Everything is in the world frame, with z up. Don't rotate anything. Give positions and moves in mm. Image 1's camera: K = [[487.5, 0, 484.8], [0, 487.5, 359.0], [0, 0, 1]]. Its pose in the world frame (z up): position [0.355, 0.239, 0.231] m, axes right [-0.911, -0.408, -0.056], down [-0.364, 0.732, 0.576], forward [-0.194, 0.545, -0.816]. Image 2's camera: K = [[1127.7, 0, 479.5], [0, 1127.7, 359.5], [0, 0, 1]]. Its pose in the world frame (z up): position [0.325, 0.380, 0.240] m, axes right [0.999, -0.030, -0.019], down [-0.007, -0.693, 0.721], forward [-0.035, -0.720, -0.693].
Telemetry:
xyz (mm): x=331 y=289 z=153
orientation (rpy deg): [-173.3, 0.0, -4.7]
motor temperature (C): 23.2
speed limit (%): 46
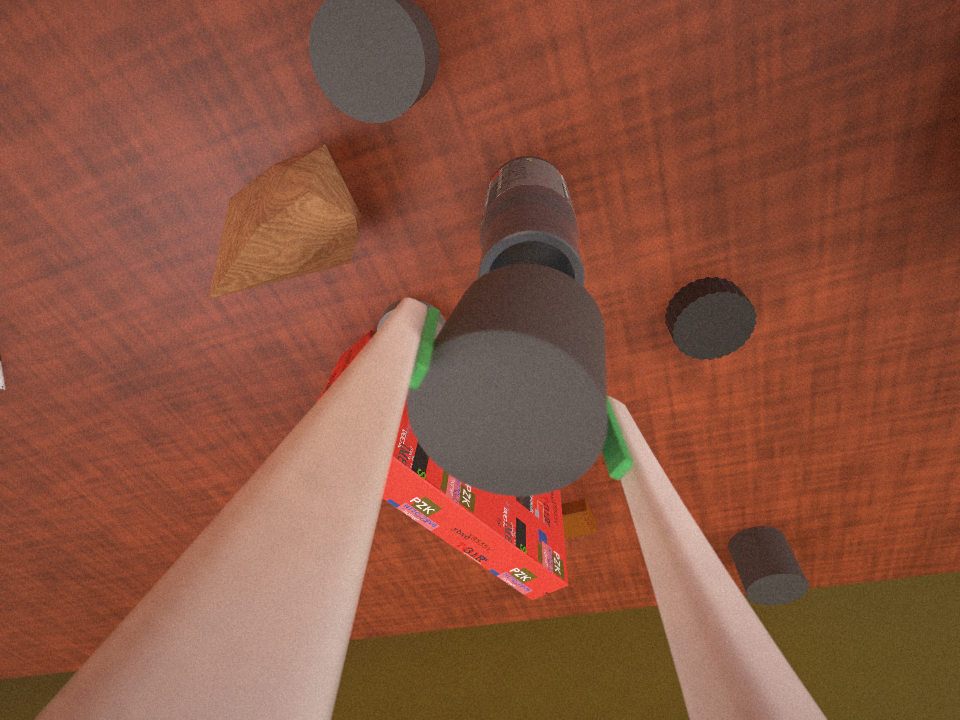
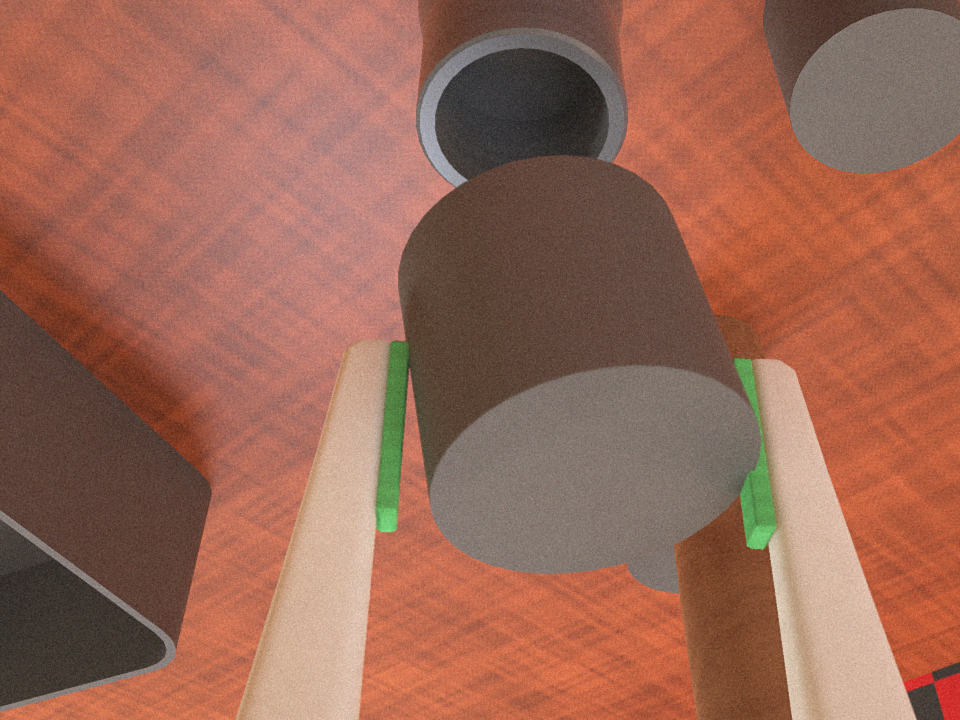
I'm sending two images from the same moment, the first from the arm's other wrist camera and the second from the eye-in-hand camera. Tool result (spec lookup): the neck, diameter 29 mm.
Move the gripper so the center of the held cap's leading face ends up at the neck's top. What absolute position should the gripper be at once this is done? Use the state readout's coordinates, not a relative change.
x=329 y=289 z=124
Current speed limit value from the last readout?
46%
